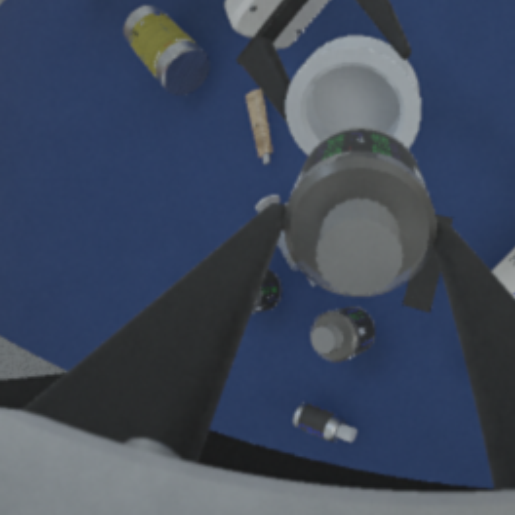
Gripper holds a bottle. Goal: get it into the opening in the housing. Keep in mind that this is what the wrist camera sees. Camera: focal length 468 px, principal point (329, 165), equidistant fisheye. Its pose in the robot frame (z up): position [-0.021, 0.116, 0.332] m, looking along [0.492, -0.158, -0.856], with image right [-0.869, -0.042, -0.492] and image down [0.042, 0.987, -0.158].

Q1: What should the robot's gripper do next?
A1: Tilt the bottle's rear end 3° left and 11° to the far side, pivoting on its leading end. Move the bottle 9.6 mm left and 3.5 mm to the near side. Then guide it straight in.
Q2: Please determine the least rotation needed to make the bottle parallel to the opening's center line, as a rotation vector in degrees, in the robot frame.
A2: [-8, 5, -7]
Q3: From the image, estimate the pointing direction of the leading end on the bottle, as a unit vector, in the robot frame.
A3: [0.40, -0.44, -0.81]
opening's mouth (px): (352, 113)
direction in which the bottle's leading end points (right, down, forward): [0.07, -0.29, 0.96]
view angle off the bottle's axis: 19°
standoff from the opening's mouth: 48.2 mm
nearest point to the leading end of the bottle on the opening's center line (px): (334, 166)
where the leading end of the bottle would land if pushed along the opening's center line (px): (372, 127)
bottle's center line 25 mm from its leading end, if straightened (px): (351, 227)
